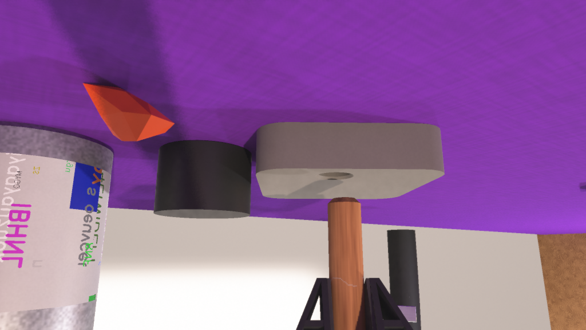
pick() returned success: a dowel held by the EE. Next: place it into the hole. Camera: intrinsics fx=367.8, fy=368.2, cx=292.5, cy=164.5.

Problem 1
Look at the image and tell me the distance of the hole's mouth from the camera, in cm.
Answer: 12.8 cm
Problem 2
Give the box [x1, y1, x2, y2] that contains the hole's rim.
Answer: [318, 172, 350, 179]
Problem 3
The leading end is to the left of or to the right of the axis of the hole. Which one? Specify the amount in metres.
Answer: right, 0.003 m
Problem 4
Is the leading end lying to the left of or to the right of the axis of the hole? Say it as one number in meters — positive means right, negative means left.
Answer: +0.003
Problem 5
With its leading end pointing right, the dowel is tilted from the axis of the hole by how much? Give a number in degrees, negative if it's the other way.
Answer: 0.0
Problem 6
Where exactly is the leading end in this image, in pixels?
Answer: (343, 198)
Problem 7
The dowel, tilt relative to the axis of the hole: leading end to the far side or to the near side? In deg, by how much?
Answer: 0.0°
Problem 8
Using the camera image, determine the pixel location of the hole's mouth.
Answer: (334, 176)
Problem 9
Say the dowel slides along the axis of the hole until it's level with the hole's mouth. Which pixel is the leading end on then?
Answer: (343, 175)
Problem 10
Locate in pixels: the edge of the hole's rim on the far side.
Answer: (334, 179)
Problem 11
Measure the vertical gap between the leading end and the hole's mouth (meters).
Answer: 0.008 m
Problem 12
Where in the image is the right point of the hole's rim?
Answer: (350, 175)
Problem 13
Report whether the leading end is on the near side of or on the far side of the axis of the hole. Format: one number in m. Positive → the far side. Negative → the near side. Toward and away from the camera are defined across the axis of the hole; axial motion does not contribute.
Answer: -0.001
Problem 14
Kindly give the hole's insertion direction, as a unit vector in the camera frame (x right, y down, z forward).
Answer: [0.00, -0.97, 0.23]
